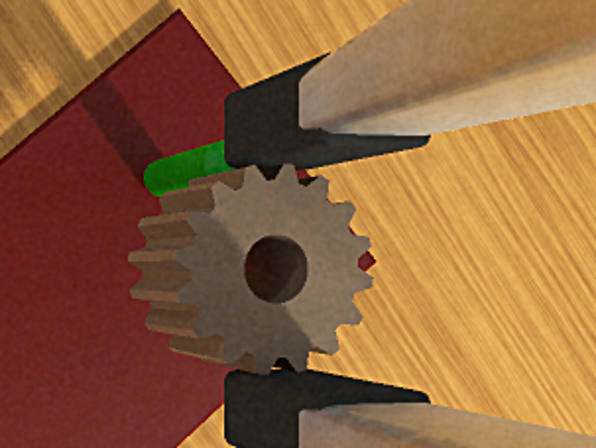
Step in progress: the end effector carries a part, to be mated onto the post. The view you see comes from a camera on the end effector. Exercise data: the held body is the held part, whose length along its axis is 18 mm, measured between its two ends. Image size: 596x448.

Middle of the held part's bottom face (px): (216, 269)
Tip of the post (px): (228, 161)
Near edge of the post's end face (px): (217, 162)
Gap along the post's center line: 5 mm
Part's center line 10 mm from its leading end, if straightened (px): (248, 269)
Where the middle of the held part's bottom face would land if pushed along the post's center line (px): (201, 269)
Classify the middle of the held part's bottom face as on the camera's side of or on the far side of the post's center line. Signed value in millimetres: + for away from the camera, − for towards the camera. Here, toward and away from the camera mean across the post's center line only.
-6
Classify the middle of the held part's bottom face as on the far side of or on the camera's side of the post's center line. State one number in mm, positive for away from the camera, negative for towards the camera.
-6
